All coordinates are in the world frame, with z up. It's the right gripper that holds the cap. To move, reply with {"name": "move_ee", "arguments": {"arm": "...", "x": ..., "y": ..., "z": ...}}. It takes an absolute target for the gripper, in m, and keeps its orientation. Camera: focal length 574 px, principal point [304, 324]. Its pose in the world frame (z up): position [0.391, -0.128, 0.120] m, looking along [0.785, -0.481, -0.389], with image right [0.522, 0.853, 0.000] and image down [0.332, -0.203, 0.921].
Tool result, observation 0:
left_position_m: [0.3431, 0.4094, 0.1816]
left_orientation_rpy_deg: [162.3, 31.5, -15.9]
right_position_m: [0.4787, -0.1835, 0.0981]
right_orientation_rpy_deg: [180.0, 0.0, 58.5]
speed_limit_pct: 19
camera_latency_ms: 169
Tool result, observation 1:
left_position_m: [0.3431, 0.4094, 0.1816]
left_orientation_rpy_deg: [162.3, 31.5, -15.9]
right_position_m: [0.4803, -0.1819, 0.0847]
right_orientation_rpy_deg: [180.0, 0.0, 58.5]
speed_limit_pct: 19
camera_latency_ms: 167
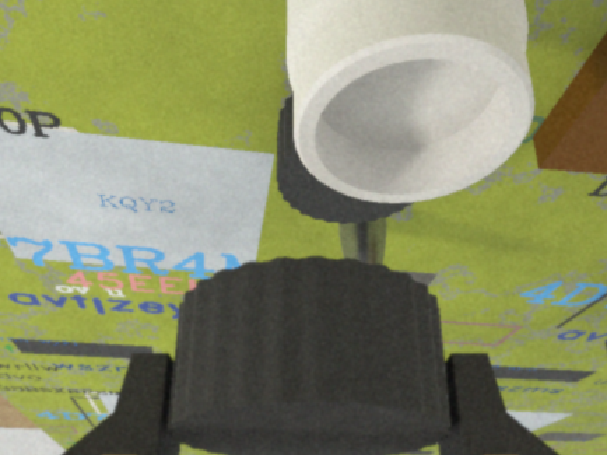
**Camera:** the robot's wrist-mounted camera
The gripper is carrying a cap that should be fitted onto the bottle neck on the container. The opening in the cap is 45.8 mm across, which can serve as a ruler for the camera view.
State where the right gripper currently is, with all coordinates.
[0.4803, -0.1819, 0.0847]

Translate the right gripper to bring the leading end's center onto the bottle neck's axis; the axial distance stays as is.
{"name": "move_ee", "arguments": {"arm": "right", "x": 0.4764, "y": -0.1567, "z": 0.0847}}
